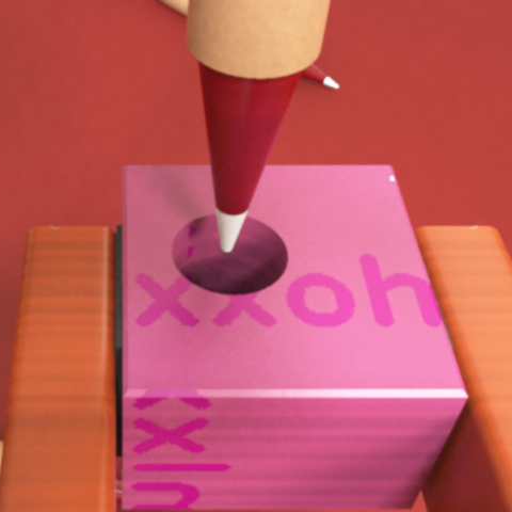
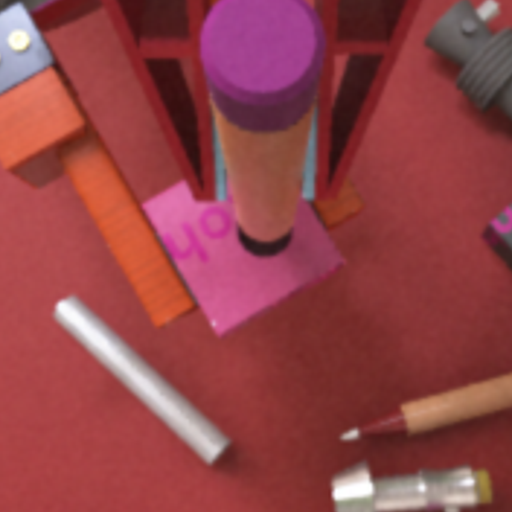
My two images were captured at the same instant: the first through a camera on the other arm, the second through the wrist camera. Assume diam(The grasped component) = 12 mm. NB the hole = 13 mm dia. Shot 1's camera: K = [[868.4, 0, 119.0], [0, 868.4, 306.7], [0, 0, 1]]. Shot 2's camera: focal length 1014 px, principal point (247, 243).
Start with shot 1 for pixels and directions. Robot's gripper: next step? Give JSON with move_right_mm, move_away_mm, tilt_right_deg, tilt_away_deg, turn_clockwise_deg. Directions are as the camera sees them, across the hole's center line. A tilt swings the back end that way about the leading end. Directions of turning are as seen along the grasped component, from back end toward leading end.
{"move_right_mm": 0.4, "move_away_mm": 0.0, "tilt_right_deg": 0, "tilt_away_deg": 0, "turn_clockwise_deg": 0}
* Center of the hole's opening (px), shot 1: (229, 252)
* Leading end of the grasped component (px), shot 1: (226, 248)
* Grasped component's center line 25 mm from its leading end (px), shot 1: (252, 47)
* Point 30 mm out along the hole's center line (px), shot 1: (262, 2)
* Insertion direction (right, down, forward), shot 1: [0.00, 0.67, 0.74]
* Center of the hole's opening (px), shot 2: (264, 229)
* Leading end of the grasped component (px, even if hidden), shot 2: (266, 228)
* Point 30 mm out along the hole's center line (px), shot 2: (264, 210)
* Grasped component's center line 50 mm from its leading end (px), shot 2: (265, 192)
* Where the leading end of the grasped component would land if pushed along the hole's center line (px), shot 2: (266, 228)
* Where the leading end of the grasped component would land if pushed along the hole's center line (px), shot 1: (226, 252)
